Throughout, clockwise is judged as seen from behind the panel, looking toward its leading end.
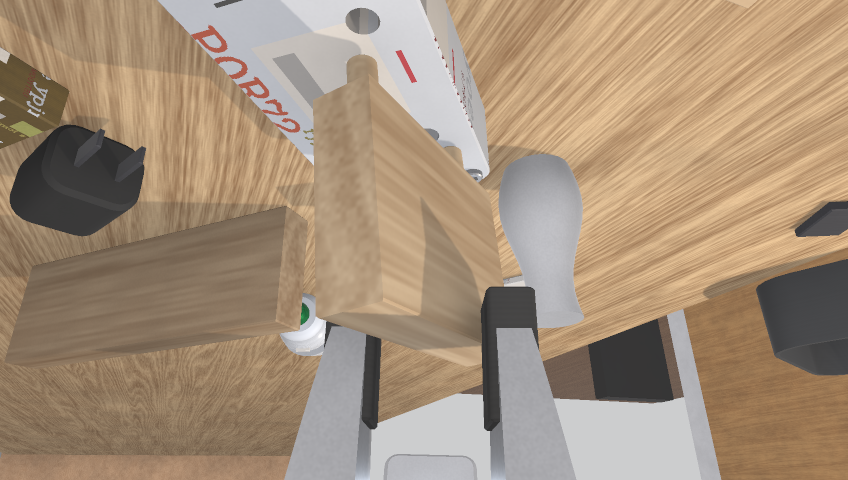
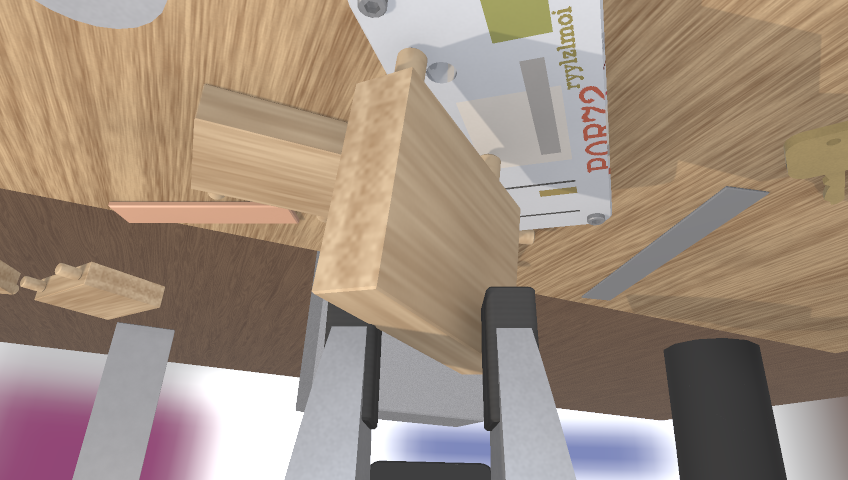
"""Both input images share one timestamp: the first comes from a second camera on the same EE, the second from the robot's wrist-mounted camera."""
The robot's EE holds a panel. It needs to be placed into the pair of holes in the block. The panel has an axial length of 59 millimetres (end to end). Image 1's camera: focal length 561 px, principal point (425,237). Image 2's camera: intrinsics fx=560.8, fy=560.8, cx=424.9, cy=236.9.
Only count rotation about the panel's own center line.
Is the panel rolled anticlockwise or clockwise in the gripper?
Anticlockwise
